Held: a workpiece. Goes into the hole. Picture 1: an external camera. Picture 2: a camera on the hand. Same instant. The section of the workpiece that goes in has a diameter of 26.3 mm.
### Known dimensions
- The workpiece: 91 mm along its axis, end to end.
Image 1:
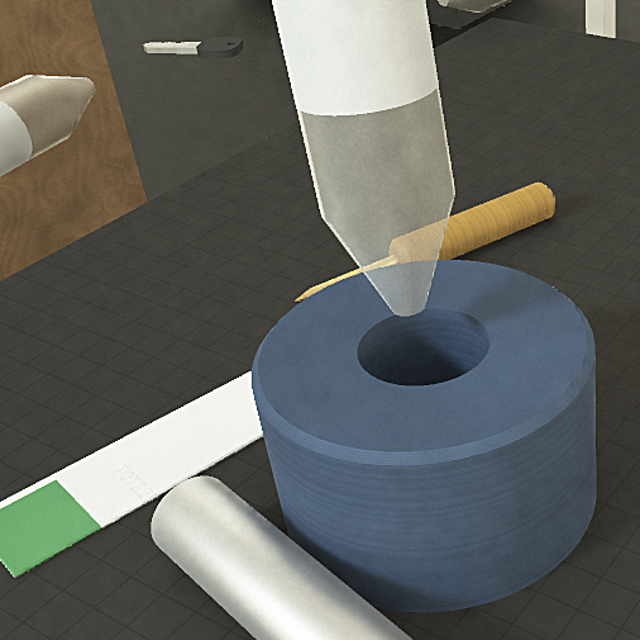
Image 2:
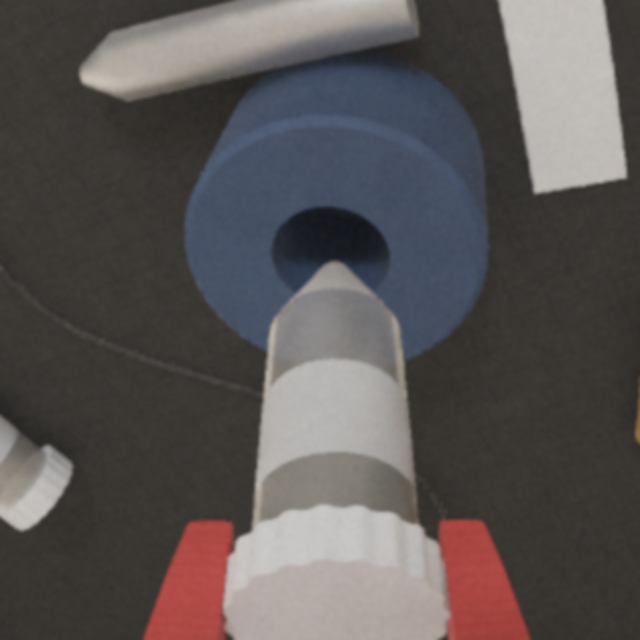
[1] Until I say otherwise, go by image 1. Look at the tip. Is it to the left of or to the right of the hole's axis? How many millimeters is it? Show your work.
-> Tip at (409, 308), hole at (423, 345)
Gap along the axis ≈ 8.6 mm
Pushed straight in, it lands at (413, 342)
Its miss has a component of 9.9 px to the left
Scale that way ≈ 4.79 px/mm
Offset = 9.9 / 4.79 = 2.1 mm
Answer: 2.1 mm left

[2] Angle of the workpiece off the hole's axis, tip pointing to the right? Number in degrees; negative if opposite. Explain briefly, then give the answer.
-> Tip at (409, 308)
50 mm back along its center line: (362, 66)
If it were straight, that would be at (377, 74)
The difference has a component of 14.5 px to the left
At about 5.6 px/mm, that's 14.5 / 5.6 = 2.6 mm
Its rear end leans asin(2.6 / 50) = 3° that way, so its tip points to the right
Answer: 3

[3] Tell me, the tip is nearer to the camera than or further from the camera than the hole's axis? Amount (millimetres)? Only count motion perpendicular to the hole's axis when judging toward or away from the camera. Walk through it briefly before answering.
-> Image 1: tip at (409, 308), hole at (423, 345)
Image 2: tip at (334, 274), hole at (330, 257)
Let g be the gap along the axis, d the offset away from image 1's camera, and s the offset to the right in image 1
s ≈ -2.1 mm
In image 1 it looks 7.8 mm out along the axis: 0.82 g + 0.57 d = 7.8
In image 2 it looks 1.8 mm across the axis (right is positive): 0.98 d - 0.19 s = 1.8
Solving: g = 8.5 mm, d = 1.4 mm
Answer: 1.4 mm further

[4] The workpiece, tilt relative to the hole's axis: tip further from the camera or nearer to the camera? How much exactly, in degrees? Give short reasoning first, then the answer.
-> If it were straight, the workpiece would be seen about 57° from end-on
It's seen about 64° from end-on
Its rear end leans 64 - 57 = 7° further from the camera, so its tip points nearer to the camera
Answer: 7° nearer
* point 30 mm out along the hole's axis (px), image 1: (407, 218)
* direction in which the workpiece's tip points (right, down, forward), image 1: [0.10, 0.86, 0.49]
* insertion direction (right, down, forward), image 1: [0.03, 0.81, 0.58]
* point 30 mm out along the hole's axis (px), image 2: (312, 338)
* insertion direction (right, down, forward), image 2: [0.12, -0.44, 0.89]
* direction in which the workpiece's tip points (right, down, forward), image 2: [0.00, -0.44, 0.90]
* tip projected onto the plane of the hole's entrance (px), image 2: (339, 253)

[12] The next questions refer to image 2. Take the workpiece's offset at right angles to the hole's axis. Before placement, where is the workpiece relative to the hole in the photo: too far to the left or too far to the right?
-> It's too far to the right.

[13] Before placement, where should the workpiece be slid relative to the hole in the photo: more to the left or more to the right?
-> It should be slid more to the left.

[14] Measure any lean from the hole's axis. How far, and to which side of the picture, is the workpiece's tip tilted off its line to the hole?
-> 7° to the left

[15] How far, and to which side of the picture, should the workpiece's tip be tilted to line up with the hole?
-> 7° to the right
